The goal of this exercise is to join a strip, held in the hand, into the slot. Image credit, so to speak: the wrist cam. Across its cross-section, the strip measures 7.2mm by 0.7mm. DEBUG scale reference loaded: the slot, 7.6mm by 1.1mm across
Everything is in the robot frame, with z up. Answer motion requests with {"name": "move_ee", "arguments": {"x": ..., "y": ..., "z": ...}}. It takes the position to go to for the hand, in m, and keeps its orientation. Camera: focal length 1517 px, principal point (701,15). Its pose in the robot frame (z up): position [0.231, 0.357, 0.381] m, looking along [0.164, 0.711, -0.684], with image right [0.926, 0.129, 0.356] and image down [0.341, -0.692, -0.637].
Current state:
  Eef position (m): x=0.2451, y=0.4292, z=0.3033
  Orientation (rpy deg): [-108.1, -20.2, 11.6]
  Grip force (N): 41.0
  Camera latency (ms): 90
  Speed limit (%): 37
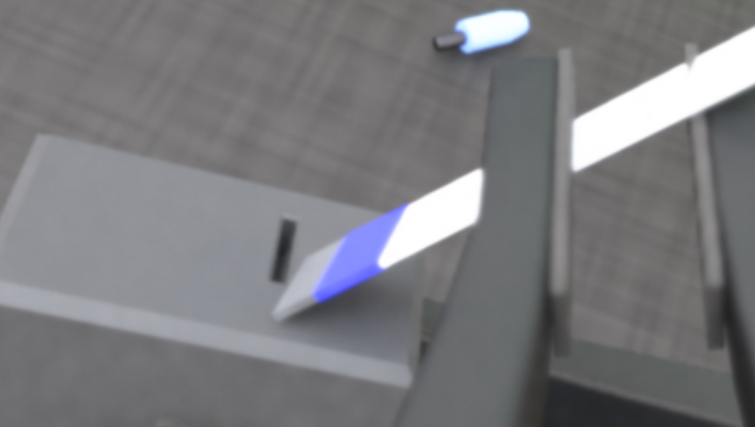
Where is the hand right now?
x=0.2451, y=0.4292, z=0.3033
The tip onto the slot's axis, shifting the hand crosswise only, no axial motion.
{"name": "move_ee", "arguments": {"x": 0.2435, "y": 0.4338, "z": 0.3018}}
